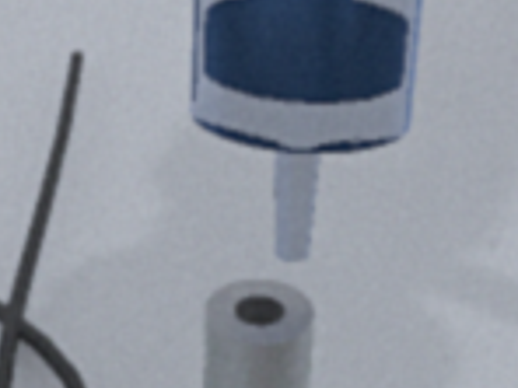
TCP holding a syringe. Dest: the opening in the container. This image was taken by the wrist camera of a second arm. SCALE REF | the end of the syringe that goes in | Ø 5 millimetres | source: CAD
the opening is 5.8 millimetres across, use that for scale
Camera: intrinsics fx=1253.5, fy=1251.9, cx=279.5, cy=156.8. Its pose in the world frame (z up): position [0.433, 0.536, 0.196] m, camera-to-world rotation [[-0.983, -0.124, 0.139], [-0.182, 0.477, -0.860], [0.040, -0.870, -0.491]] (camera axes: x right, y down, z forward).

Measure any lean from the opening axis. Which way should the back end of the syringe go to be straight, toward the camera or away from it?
Toward the camera, by 8.0°.

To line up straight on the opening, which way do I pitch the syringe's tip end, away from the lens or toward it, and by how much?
Away from the lens, 8.0°

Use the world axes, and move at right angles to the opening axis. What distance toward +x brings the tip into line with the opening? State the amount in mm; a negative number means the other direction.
2.6

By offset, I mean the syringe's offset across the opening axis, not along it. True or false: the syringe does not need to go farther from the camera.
True

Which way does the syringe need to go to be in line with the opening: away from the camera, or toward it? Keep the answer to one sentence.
It needs to go toward the camera.

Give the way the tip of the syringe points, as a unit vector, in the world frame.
[-0.01, 0.14, -0.99]

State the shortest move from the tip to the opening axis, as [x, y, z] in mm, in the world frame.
[2.6, 4.7, 0.0]

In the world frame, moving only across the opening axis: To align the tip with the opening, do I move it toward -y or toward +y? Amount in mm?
+y, 4.7 mm

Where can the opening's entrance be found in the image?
[259, 310]

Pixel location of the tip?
[291, 254]

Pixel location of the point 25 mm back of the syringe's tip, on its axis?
[305, 40]

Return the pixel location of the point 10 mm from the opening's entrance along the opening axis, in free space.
[262, 235]

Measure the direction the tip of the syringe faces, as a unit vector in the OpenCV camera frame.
[-0.05, 0.93, 0.37]

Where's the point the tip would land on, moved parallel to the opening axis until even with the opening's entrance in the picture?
[289, 289]
